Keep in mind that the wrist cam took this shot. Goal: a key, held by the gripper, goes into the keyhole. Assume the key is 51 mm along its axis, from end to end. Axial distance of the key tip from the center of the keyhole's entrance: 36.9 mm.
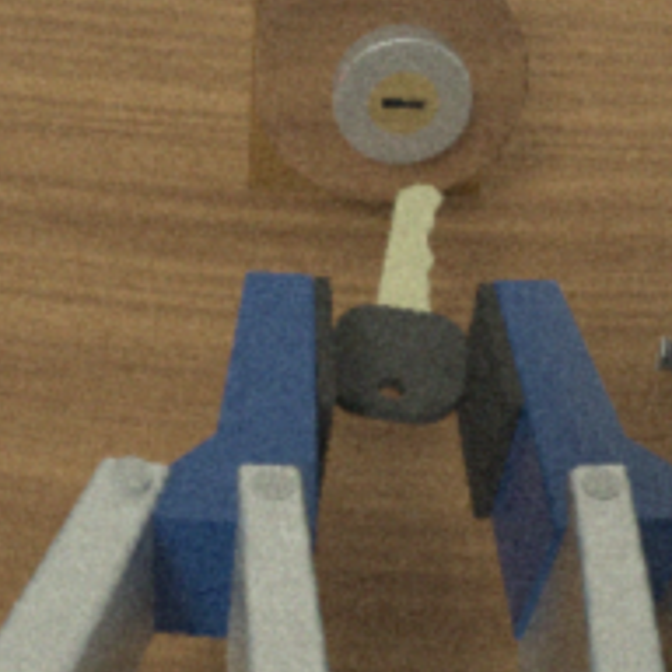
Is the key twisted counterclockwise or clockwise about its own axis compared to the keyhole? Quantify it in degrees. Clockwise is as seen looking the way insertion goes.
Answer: Clockwise, 1 degree
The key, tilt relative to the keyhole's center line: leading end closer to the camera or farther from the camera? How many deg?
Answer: Closer, 5 degrees
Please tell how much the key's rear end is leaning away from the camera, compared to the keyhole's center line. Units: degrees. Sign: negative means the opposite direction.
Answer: 5
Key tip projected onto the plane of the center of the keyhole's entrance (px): (404, 95)
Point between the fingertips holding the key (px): (395, 340)
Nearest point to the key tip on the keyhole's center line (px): (423, 198)
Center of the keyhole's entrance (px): (403, 103)
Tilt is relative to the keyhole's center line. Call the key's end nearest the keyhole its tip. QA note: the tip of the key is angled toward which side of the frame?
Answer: Right
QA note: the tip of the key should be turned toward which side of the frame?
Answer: Left
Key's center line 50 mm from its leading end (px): (387, 410)
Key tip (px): (424, 189)
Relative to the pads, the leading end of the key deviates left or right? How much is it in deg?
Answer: Right, 11 degrees
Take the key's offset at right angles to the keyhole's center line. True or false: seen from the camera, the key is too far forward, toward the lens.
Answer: True
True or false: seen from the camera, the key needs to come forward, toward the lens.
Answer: False
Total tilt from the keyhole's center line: 14 degrees
